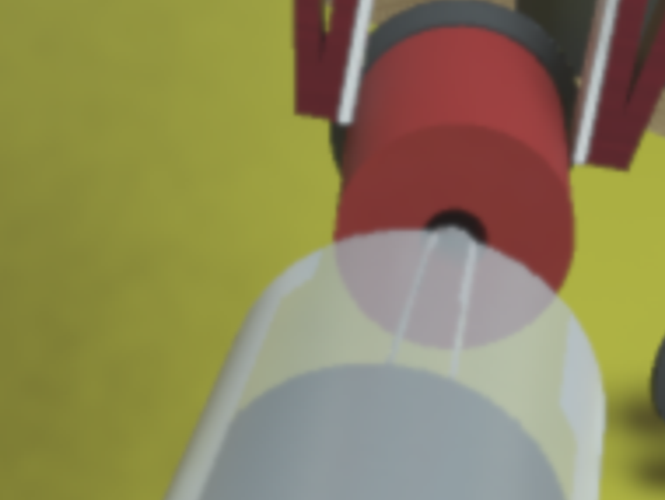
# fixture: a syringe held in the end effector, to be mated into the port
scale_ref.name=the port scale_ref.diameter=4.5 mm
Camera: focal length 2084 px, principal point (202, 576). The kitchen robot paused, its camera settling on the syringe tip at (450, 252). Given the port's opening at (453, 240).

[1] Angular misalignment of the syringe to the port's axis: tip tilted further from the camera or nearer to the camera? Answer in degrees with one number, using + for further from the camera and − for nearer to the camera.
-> 1

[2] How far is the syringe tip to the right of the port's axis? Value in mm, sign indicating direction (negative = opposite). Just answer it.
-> 0

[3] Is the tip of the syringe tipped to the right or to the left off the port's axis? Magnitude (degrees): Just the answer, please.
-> 5° right

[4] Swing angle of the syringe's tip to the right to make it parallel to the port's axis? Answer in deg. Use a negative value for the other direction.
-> -5

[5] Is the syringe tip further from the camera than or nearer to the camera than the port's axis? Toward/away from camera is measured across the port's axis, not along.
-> Nearer

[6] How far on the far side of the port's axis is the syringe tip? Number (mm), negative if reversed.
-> -2
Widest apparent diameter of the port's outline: 68 px
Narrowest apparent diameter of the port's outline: 63 px
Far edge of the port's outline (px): (453, 271)
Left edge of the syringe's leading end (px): (424, 251)
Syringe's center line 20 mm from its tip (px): (416, 387)
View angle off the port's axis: 22°
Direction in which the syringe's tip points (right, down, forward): [0.19, -0.51, 0.84]
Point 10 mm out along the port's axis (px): (453, 301)
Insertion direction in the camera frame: [0.10, -0.52, 0.85]
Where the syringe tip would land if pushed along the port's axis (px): (450, 215)
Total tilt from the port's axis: 5°
